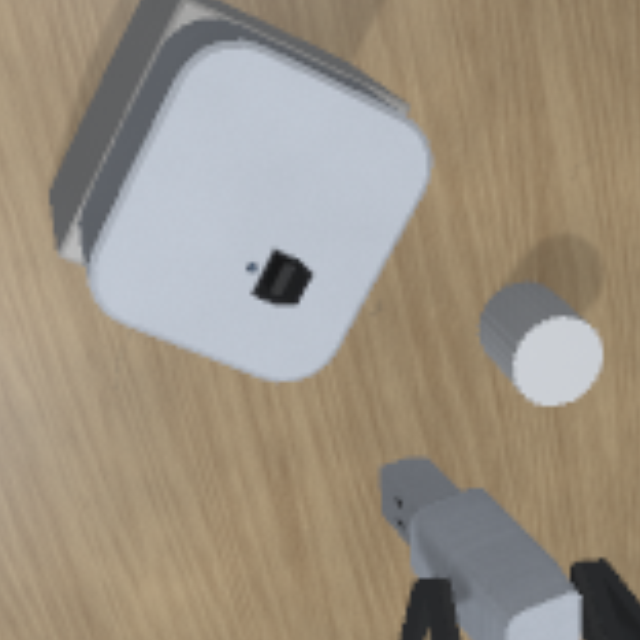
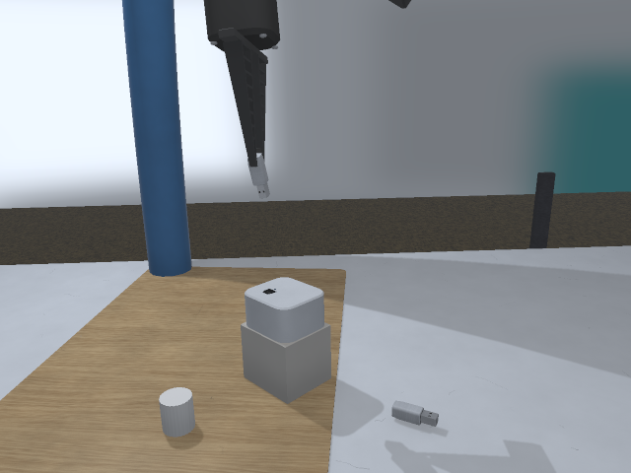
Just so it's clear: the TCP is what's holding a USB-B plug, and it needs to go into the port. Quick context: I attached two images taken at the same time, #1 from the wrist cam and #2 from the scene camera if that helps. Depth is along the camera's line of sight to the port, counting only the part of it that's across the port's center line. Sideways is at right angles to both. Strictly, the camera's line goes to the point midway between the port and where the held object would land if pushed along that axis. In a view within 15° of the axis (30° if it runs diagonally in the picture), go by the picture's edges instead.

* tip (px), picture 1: (404, 481)
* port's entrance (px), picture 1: (283, 281)
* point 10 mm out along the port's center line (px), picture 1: (294, 298)
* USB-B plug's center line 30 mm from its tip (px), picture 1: (522, 610)
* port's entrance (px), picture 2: (269, 291)
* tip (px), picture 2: (264, 196)
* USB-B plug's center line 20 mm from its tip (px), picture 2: (258, 173)
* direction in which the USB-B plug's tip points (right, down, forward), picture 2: [0.18, 0.87, 0.45]
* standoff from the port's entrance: 83 mm
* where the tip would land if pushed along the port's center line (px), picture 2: (268, 291)
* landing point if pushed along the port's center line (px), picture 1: (282, 282)
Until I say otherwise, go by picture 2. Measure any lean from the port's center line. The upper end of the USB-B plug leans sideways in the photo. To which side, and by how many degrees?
Left, 10°
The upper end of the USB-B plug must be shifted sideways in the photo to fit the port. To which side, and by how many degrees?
Right, 10°
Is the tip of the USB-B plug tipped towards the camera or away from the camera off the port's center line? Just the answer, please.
away
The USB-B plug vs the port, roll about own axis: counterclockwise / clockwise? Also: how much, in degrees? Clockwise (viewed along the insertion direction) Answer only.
counterclockwise, 35 deg
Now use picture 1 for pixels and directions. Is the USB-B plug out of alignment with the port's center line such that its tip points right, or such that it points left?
left
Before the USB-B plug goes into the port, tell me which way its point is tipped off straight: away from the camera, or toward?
Toward
